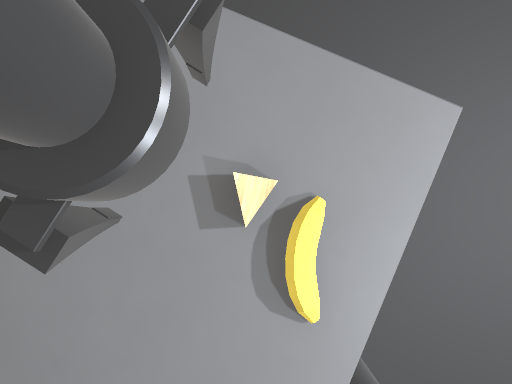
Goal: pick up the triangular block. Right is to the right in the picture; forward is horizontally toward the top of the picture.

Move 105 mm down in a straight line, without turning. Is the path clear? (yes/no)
yes
